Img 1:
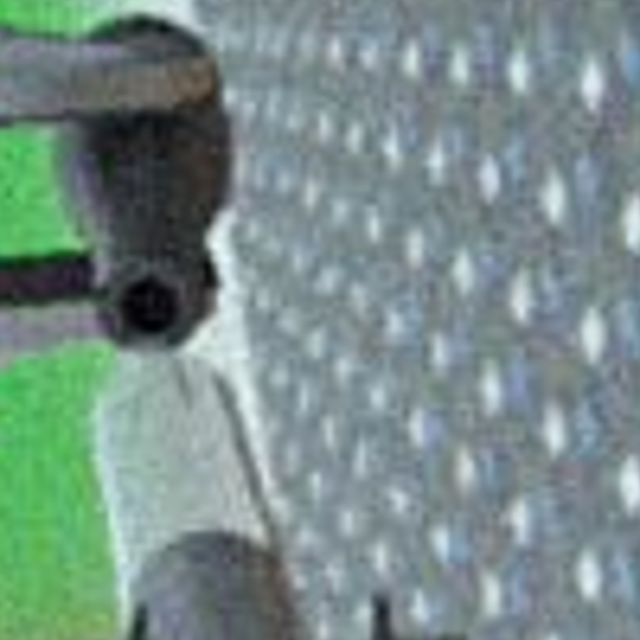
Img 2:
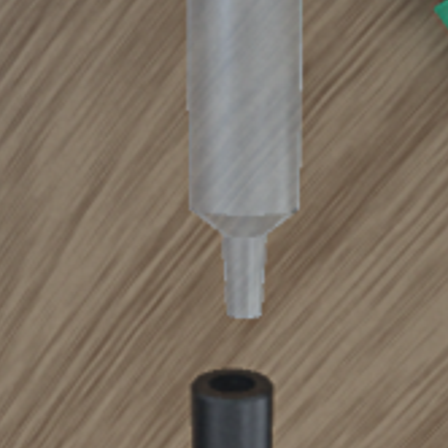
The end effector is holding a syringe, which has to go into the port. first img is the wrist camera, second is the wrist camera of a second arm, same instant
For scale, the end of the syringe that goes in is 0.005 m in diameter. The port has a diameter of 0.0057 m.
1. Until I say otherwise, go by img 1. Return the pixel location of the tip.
[152, 360]

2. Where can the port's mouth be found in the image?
[149, 307]

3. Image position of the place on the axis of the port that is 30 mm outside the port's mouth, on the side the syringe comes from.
[157, 452]

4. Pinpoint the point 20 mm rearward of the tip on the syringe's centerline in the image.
[175, 460]

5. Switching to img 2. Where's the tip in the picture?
[244, 313]

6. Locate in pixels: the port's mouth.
[232, 383]

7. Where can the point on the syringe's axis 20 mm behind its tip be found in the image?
[244, 142]

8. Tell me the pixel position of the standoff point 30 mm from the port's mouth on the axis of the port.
[232, 133]

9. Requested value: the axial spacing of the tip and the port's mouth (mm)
8.9 mm

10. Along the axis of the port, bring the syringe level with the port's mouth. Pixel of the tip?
[243, 383]

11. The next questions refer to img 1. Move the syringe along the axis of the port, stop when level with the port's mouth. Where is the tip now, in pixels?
[150, 321]

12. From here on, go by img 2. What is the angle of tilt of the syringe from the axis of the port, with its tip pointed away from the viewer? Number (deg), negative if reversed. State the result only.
-4.2

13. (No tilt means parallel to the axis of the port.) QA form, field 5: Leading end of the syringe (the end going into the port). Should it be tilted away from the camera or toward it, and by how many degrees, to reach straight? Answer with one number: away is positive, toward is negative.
4.2°

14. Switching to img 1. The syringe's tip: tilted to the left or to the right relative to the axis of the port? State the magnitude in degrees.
Left, 4.2 degrees

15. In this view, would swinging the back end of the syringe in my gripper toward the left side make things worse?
No
